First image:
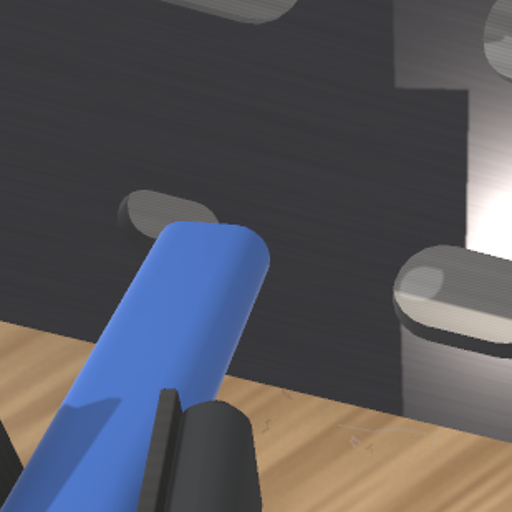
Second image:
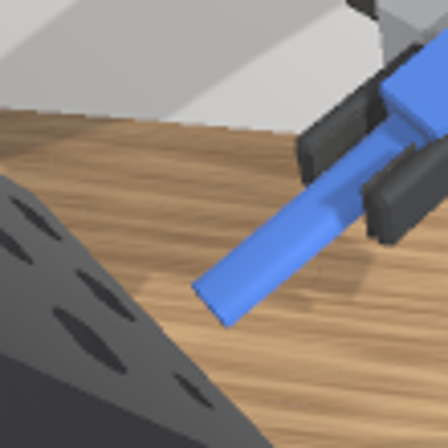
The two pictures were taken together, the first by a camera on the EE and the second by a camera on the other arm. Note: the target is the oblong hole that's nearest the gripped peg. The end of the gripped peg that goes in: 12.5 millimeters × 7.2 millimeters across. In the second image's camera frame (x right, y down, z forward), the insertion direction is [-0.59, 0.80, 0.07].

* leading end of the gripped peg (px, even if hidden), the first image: (215, 250)
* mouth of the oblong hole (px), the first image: (169, 226)
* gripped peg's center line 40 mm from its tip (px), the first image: (88, 507)
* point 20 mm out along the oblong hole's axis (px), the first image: (132, 278)
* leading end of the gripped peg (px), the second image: (208, 307)
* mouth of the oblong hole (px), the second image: (193, 391)
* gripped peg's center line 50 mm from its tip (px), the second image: (393, 150)
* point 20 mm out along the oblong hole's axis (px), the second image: (253, 312)
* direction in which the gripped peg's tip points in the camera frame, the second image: [-0.77, 0.64, -0.05]
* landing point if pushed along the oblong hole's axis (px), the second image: (164, 365)
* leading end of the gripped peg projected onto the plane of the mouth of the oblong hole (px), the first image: (234, 214)

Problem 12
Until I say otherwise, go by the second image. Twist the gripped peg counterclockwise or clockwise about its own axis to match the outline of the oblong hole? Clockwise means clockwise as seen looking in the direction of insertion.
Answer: clockwise

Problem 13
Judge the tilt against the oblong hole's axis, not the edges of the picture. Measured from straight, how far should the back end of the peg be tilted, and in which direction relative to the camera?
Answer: 8°, toward the camera

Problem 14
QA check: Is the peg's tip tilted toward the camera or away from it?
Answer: The tip is tilted 8° toward the camera.

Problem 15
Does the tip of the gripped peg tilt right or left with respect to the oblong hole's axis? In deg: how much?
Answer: left, 13°

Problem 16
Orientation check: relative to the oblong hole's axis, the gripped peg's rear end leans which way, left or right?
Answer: right

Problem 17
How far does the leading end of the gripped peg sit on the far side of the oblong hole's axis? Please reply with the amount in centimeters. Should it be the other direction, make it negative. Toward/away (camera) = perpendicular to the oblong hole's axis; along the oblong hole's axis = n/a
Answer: 0.3

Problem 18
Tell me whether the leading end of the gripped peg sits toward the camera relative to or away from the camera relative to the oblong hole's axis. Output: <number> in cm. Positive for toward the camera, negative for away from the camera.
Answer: -0.3

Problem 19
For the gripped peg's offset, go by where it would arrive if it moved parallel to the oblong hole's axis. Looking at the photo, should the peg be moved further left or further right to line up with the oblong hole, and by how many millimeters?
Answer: Further right, 8 mm

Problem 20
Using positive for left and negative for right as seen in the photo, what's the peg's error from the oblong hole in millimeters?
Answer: +8 mm

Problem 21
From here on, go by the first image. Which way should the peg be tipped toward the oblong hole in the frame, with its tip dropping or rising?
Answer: dropping

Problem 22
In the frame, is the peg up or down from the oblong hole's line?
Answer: It's up from the line in the frame.

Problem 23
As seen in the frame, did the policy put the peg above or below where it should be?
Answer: Above
